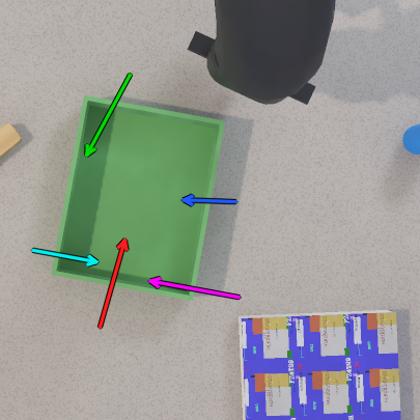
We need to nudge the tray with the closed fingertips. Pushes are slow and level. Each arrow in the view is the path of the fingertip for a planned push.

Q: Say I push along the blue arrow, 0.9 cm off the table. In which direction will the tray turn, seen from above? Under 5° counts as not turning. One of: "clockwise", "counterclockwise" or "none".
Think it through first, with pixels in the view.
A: The push goes from [235, 201] to [183, 199].
In the view, it goes mostly left.
The center of mass is at [137, 198].
The push's line passes through the center of mass.
Pushing left, through the center of mass, slides it with almost no turn.
Answer: none
